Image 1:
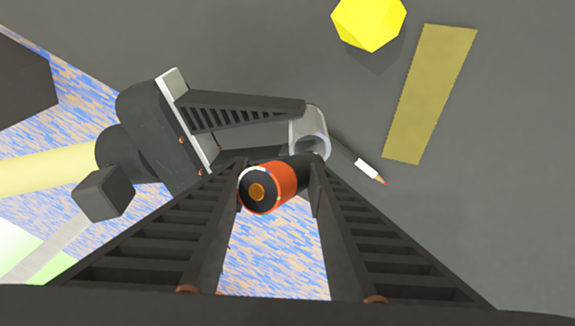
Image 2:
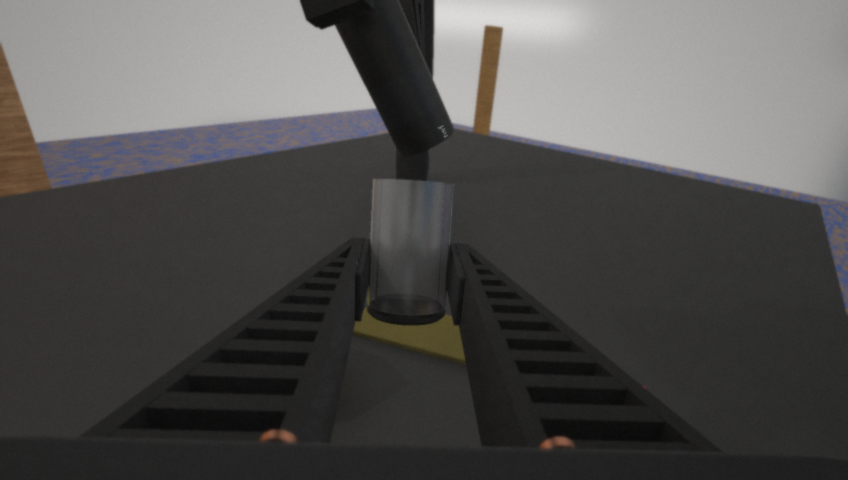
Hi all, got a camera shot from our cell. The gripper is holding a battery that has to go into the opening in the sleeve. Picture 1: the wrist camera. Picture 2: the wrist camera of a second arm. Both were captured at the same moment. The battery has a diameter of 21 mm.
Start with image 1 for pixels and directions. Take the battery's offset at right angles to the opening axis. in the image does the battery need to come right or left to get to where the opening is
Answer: right
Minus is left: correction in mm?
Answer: 1.4 mm
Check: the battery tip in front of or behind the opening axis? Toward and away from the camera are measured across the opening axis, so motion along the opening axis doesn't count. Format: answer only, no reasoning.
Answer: Behind
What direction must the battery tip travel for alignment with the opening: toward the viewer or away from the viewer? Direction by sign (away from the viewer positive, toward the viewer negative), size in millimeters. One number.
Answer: -4.4
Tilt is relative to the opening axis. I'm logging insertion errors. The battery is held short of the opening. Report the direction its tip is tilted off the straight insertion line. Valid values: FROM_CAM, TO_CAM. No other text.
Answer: FROM_CAM
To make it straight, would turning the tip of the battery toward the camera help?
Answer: Yes
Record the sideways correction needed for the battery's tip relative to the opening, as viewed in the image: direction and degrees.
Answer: Left, 19°
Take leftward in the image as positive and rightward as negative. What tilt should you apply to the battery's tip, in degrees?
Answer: 19°
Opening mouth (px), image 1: (310, 149)
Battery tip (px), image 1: (310, 166)
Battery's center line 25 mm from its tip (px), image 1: (296, 173)
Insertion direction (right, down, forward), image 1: [0.00, -0.56, 0.83]
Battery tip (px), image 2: (427, 143)
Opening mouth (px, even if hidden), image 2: (413, 181)
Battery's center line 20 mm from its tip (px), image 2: (402, 88)
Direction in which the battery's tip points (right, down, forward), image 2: [0.43, 0.82, 0.37]
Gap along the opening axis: 13.3 mm
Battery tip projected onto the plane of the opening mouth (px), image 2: (425, 182)
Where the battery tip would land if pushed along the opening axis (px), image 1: (308, 155)
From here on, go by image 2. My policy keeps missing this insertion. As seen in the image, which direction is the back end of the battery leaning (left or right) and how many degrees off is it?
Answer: Left, 29 degrees
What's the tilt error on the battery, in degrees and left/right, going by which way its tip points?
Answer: 29° right
